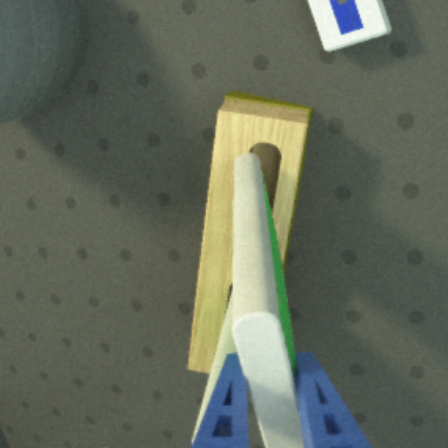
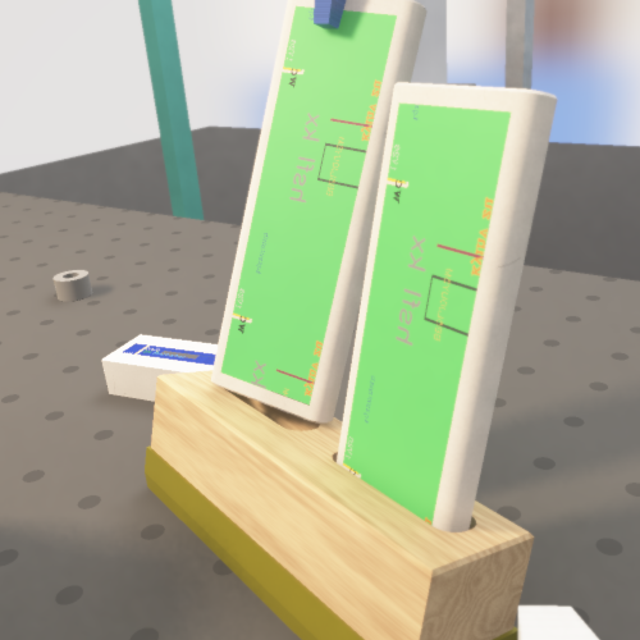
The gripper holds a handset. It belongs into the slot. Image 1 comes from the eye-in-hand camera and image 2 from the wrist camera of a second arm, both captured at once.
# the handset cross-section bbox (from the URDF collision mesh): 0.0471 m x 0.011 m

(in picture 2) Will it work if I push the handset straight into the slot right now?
No. Swing the handset's rear end 4.8° left and 4.8° towards the camera, pivoting on its tip. Roll it 20.9° clockwise, as seen from its rear end. Shift the handset 1.3 mm left and 2.2 mm away from the camera. Then guide it straight in.
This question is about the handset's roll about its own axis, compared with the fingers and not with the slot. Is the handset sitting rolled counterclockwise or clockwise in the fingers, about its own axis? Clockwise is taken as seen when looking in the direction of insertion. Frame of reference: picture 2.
counterclockwise
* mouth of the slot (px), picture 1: (258, 197)
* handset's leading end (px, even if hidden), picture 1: (256, 203)
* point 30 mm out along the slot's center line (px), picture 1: (252, 223)
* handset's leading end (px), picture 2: (269, 401)
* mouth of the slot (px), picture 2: (265, 402)
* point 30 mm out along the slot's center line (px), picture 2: (276, 317)
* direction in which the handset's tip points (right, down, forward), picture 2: [-0.22, 0.96, 0.15]
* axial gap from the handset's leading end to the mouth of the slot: 1.4 mm
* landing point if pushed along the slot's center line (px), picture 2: (269, 405)
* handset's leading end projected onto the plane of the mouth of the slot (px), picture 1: (257, 202)
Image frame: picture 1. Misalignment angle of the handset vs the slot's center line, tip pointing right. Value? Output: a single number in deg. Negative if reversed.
-6.6
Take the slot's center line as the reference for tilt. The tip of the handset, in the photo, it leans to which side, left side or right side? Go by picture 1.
left
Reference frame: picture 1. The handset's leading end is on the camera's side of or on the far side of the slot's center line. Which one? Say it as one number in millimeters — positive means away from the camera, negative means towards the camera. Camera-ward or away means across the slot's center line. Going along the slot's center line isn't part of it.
2.6
